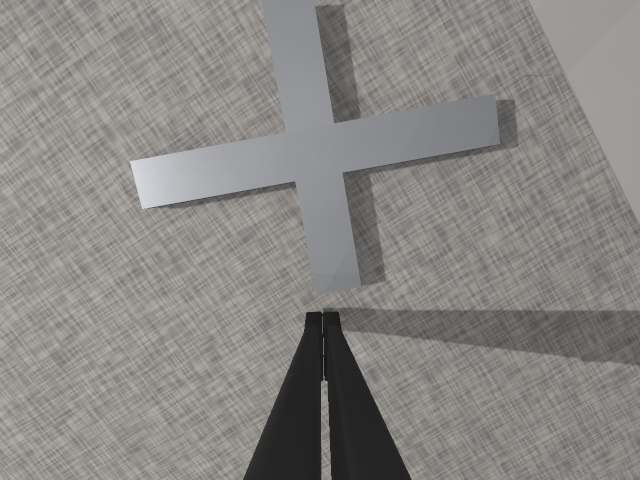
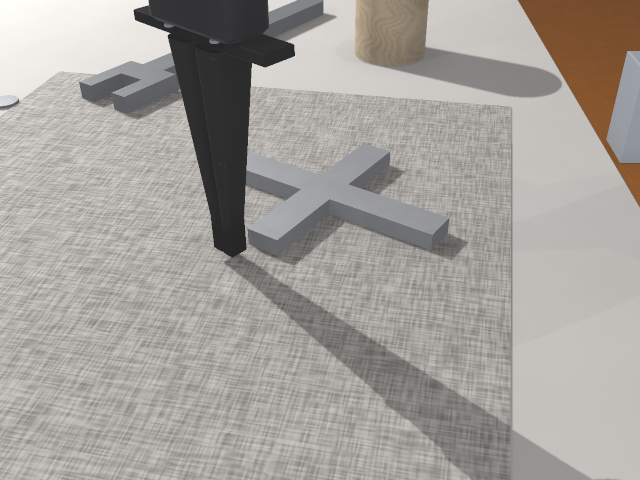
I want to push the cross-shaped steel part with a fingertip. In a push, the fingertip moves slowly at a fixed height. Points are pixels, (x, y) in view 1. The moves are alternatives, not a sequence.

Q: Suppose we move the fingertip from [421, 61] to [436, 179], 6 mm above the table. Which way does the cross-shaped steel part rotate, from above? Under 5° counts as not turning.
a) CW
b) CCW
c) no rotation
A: a

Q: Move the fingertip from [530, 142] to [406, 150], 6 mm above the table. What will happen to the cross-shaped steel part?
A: It slides along with almost no turn.

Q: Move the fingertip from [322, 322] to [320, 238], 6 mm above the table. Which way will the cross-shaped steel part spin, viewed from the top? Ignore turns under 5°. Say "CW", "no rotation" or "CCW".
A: no rotation
